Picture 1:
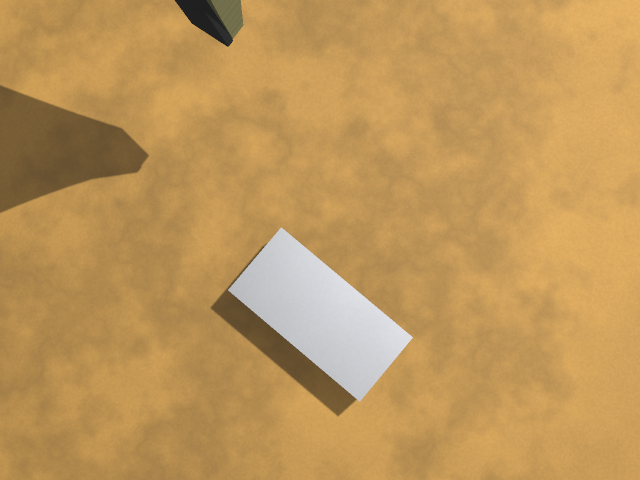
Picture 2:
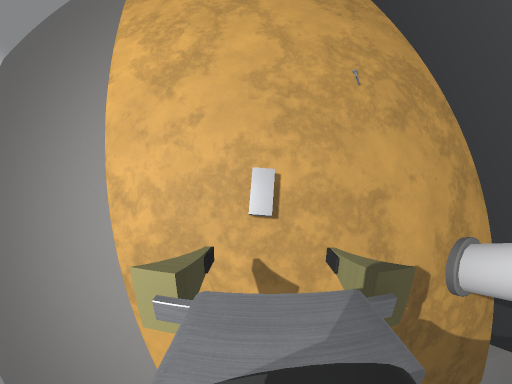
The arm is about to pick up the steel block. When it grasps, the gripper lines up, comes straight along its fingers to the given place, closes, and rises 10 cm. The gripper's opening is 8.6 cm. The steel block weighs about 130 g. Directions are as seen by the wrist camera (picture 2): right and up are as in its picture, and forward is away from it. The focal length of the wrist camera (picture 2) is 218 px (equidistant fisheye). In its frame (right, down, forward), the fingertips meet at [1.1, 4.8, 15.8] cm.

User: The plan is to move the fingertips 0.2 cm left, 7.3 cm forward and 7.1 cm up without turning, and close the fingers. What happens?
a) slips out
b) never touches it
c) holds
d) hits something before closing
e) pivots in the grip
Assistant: c

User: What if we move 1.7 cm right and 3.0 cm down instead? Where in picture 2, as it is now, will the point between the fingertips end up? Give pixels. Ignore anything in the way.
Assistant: [291, 289]

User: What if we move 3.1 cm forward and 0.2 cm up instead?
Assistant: [268, 243]

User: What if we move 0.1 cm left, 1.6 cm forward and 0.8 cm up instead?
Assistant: [267, 239]

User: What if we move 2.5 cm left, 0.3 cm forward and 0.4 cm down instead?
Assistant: [238, 258]

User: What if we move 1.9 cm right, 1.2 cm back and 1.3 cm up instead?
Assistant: [299, 241]

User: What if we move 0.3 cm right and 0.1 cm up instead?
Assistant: [275, 254]

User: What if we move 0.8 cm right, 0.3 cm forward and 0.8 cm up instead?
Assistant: [281, 244]
